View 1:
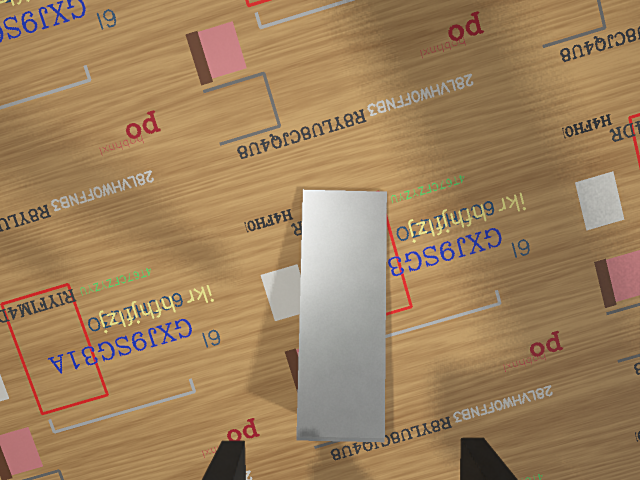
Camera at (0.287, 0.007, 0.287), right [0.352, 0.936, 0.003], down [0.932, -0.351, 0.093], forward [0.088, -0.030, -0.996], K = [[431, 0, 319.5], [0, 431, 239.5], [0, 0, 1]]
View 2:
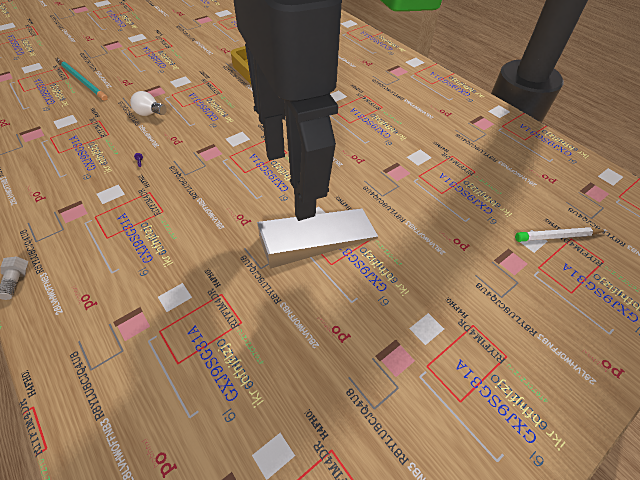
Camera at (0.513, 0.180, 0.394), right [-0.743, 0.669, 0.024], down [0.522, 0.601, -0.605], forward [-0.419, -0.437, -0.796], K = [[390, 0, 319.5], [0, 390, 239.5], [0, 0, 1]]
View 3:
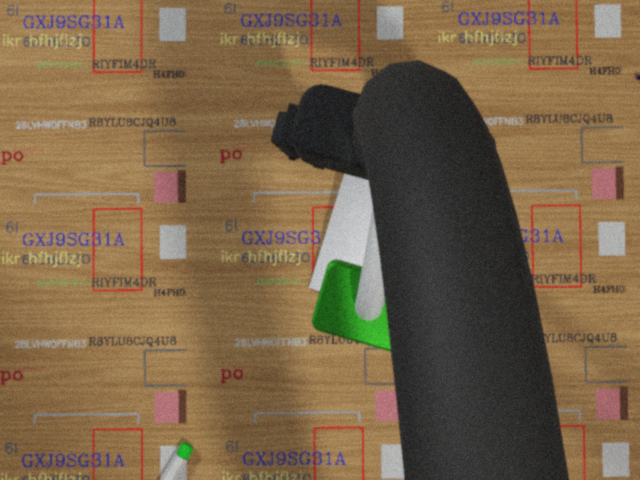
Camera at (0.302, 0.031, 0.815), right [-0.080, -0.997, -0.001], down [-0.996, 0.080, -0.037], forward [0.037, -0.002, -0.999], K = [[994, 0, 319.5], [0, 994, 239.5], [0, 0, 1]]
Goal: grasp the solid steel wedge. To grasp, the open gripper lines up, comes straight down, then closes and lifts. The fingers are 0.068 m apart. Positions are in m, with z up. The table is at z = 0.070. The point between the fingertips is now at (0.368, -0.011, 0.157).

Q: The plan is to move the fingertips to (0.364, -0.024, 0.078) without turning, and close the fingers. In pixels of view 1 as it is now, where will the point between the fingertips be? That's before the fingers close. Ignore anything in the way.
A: (314, 368)

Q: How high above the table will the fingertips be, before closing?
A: 0.008 m

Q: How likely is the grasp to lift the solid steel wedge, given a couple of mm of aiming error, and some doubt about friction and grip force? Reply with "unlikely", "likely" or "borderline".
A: borderline
